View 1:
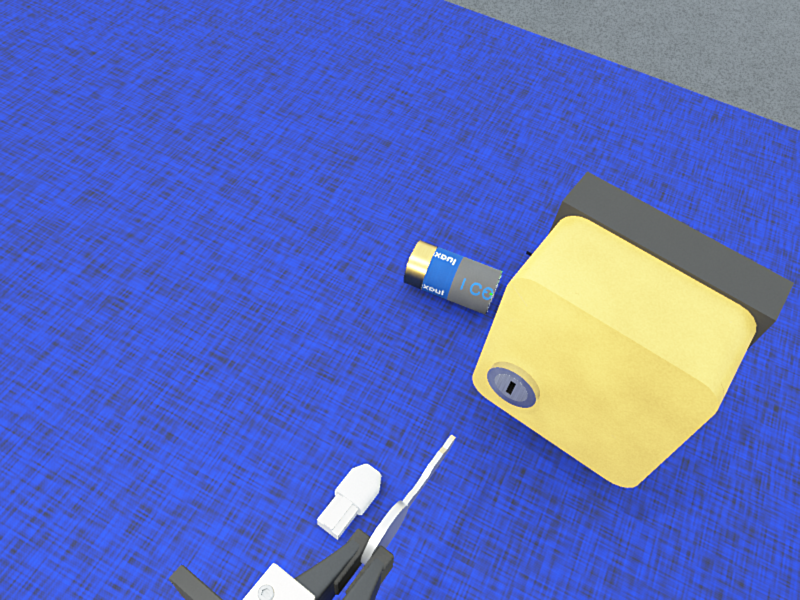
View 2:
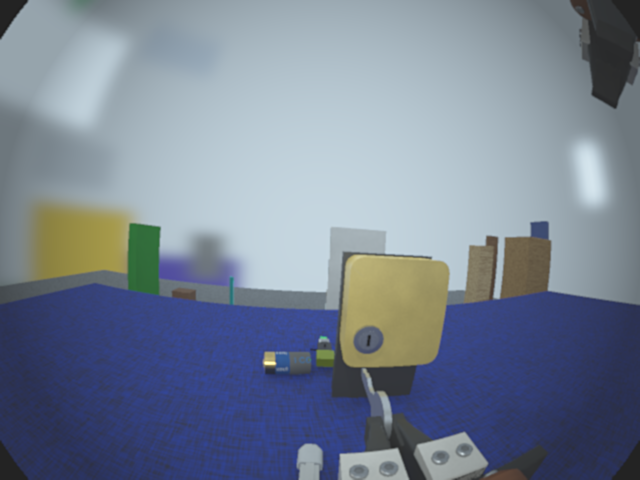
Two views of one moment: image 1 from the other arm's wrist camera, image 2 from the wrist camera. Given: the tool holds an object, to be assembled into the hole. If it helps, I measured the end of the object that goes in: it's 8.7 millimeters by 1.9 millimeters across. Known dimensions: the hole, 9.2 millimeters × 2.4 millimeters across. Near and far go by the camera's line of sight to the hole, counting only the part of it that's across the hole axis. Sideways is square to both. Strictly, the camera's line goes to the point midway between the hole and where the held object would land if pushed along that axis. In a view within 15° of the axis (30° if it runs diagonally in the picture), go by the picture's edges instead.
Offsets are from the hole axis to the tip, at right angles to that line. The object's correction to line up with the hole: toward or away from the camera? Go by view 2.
Toward

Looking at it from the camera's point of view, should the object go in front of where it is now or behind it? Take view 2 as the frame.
front

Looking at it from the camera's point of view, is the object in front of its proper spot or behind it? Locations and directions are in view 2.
behind

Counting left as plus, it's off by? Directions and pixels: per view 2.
10.2 mm
